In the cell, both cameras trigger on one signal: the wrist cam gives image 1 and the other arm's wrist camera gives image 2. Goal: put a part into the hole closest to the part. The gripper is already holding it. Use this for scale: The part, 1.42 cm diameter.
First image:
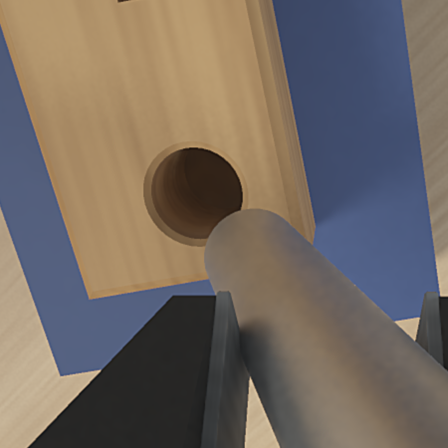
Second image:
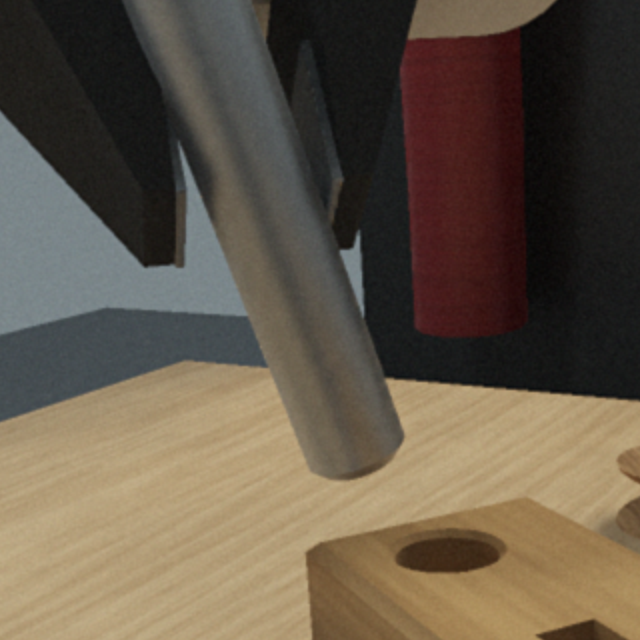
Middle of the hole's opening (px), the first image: [195, 195]
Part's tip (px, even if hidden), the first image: [251, 254]
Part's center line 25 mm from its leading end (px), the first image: [288, 306]
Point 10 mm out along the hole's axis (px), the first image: [182, 207]
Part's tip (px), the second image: [361, 463]
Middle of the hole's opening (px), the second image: [446, 549]
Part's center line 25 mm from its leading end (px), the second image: [298, 296]
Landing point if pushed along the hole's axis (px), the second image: [366, 544]
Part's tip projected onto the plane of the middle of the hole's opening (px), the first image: [260, 234]
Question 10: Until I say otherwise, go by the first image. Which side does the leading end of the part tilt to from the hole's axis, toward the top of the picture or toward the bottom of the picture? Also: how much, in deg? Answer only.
0 degrees
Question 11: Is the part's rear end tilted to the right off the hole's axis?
Yes
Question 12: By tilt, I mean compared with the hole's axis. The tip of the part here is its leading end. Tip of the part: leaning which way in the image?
Left
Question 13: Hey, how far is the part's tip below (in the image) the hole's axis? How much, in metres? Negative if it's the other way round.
+0.0064
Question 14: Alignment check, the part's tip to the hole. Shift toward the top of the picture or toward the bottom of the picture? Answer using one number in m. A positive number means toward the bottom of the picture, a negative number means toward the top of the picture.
-0.0064
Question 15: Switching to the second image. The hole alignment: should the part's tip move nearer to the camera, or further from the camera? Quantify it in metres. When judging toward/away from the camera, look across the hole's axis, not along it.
0.0034 m nearer
